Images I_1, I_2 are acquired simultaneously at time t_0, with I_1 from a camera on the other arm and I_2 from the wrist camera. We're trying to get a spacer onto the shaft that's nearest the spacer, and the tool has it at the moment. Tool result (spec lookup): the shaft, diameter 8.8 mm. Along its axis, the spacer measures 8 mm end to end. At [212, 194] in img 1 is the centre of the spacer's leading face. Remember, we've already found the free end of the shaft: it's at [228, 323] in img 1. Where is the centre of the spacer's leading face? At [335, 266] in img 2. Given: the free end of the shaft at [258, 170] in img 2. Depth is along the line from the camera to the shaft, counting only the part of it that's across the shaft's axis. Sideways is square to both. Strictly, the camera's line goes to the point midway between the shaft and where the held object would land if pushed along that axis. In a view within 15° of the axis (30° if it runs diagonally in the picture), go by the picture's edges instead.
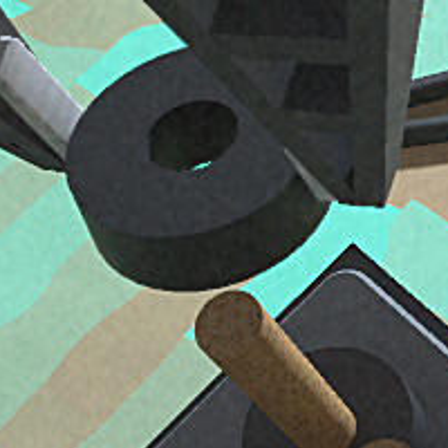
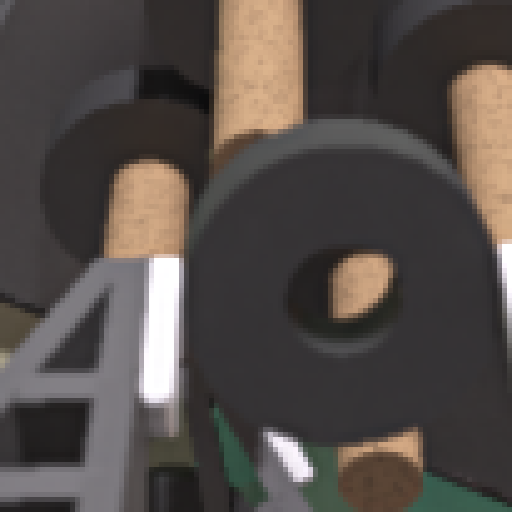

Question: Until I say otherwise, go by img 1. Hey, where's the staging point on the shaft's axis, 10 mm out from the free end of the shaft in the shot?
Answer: [192, 285]

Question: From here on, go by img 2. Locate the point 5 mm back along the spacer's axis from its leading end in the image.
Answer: [340, 287]

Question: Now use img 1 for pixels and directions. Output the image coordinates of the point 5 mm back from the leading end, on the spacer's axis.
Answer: [199, 158]

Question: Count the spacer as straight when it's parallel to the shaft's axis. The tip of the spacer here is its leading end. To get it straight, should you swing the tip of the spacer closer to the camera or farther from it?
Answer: farther

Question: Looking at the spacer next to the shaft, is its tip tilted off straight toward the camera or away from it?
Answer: Its tip is tilted off toward the camera.

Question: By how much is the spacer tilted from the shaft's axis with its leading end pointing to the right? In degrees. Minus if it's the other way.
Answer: -14

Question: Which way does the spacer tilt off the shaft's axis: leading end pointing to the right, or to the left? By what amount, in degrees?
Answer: Left, 14 degrees

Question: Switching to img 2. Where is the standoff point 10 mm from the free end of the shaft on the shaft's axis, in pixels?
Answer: [257, 229]

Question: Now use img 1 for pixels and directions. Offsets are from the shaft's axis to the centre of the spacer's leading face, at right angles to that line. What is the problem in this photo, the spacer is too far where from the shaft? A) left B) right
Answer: B

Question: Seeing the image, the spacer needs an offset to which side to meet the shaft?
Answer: The left

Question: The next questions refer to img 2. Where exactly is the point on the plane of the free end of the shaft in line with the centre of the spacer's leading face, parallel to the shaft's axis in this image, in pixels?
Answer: [328, 124]

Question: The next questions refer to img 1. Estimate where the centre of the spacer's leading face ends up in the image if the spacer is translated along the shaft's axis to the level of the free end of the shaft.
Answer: [291, 296]

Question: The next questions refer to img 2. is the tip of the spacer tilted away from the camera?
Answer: yes

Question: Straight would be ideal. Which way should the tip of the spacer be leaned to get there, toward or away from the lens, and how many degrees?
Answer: Toward the lens, 15°
